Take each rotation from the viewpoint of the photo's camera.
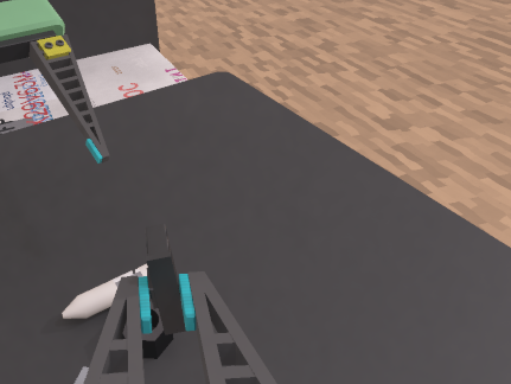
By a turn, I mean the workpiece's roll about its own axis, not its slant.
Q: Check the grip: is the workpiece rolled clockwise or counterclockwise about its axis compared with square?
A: counterclockwise
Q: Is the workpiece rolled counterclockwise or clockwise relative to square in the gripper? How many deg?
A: counterclockwise, 8.4°
